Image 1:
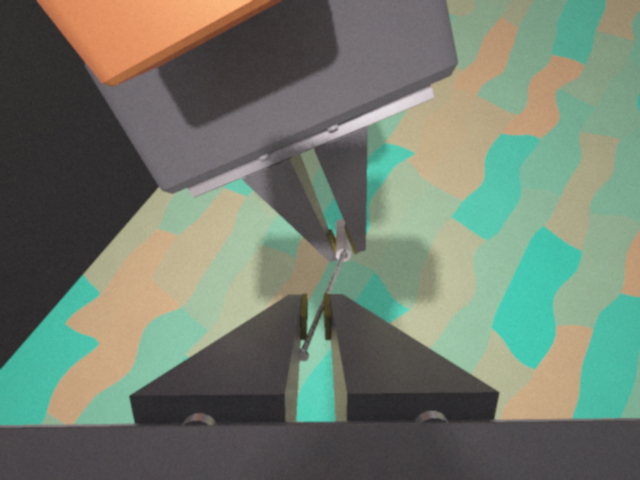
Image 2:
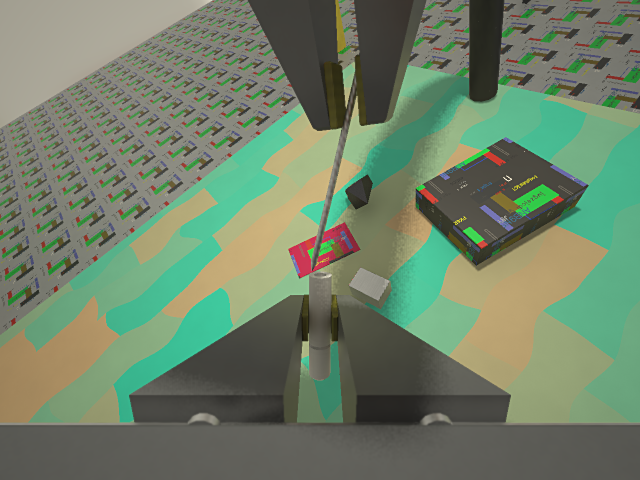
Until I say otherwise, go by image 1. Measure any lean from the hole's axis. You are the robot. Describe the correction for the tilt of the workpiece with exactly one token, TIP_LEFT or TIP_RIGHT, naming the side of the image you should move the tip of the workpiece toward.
TIP_LEFT
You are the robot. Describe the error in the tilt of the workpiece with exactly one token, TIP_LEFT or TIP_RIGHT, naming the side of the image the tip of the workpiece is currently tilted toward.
TIP_RIGHT
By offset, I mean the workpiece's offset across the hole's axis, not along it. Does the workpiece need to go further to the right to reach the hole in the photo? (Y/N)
N
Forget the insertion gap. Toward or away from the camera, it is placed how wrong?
Too much toward the camera
